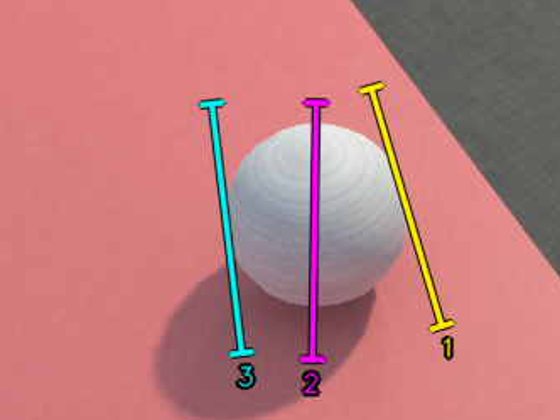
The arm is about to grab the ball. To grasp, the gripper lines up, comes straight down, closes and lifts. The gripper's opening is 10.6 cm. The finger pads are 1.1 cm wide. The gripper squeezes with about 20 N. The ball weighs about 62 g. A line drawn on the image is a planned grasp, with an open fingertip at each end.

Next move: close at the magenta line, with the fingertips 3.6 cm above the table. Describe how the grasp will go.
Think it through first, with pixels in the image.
Open fingertips: (316, 102) and (312, 359)
Way in: clear.
The fingers overlap it by 2.2 cm from their tips.
Width at the pads: 5.5 cm
Once gripped, the pads press on it about 10° from head-on.
Weight: about 62 g
Center of mass: (317, 215), 0.1 cm horizontally from the middle of where it's gripped
The pads can hold that.
Answer: It's held firmly, and lifts cleanly.
